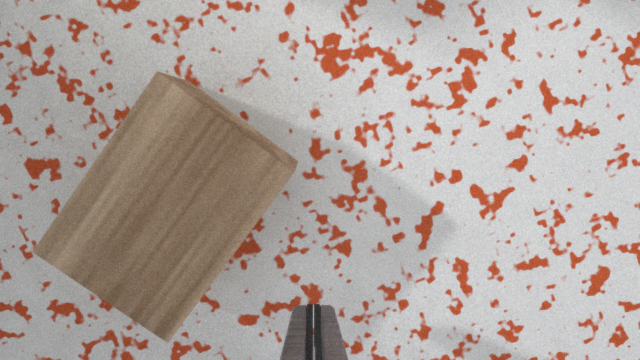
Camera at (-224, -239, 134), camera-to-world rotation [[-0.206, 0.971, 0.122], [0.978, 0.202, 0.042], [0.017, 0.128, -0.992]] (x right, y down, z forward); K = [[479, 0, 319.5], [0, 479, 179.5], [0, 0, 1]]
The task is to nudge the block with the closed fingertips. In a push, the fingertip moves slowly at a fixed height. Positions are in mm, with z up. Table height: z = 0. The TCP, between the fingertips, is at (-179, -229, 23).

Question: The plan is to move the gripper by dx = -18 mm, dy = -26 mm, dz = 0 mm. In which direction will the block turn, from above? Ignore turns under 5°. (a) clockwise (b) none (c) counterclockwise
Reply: c
